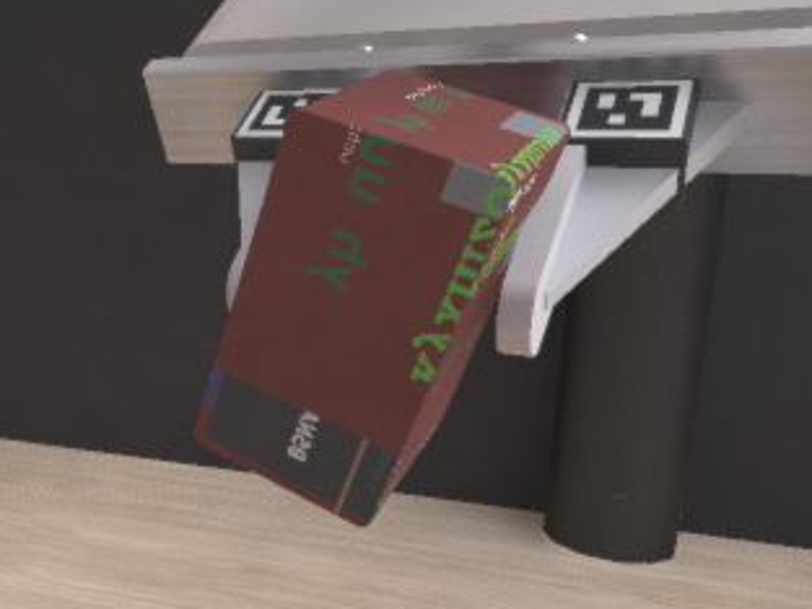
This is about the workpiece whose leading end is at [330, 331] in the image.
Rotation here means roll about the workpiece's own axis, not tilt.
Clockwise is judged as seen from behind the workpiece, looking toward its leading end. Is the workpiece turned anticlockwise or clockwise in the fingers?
Anticlockwise
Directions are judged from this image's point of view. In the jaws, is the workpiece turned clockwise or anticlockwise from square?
Clockwise
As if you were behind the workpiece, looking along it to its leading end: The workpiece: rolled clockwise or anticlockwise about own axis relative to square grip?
Anticlockwise
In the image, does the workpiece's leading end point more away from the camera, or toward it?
Toward
